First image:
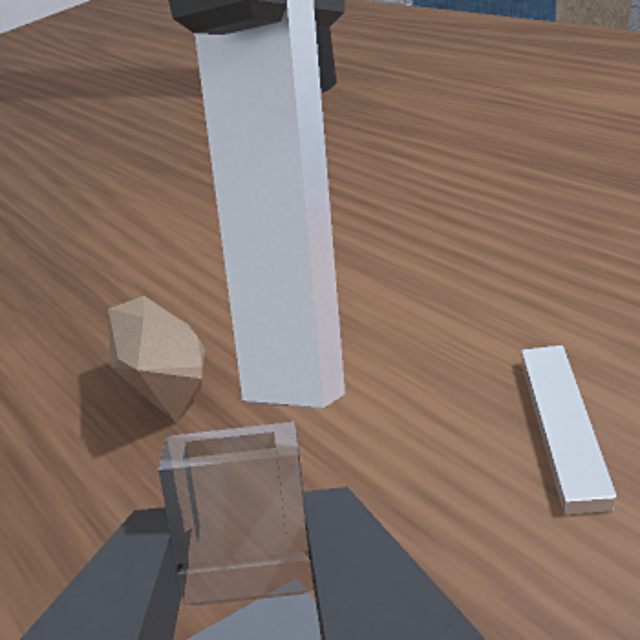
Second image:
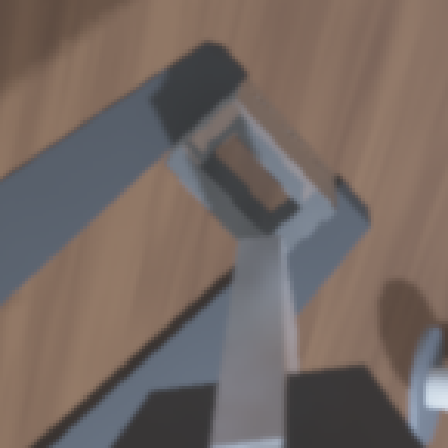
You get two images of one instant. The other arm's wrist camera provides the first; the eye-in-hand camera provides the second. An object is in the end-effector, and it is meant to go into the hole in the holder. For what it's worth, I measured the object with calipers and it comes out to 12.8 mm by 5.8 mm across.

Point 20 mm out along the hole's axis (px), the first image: (210, 309)
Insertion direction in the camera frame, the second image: [0.03, -0.30, 0.95]
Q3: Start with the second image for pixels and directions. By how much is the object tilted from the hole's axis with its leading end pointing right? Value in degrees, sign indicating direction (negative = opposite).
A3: -2
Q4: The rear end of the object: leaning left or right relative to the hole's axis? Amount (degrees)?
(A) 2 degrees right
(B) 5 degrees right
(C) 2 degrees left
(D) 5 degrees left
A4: A
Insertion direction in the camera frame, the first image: [0.11, 0.91, 0.41]
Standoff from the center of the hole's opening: 7.7 mm
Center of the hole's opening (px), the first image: (229, 444)
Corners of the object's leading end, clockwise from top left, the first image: (243, 403), (265, 390), (345, 396), (324, 409)
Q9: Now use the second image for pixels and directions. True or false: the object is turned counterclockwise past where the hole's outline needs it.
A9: False
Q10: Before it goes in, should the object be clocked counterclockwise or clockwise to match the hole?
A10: counterclockwise
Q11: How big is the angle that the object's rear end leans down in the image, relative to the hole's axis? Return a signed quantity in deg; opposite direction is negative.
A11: -2
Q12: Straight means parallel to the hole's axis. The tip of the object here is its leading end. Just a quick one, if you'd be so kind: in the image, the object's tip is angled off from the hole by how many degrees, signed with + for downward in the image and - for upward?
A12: +2°
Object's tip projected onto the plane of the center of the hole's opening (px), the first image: (298, 451)
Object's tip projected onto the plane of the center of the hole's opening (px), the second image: (269, 267)
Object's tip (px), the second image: (267, 284)
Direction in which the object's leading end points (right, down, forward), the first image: [0.12, 0.92, 0.37]
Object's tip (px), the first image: (293, 399)
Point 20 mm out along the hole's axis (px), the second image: (241, 224)
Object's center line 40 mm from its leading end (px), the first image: (259, 74)
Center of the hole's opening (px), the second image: (250, 186)
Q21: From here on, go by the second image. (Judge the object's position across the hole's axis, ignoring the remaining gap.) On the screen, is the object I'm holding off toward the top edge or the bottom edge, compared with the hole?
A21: bottom
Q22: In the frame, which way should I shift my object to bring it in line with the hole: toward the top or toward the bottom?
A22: top
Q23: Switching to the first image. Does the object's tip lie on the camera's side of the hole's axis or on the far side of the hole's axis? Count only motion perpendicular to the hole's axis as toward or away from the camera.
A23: Camera's side
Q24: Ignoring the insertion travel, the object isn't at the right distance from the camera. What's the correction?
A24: Move it farther from the camera.
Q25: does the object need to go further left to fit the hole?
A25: yes
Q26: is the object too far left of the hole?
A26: no
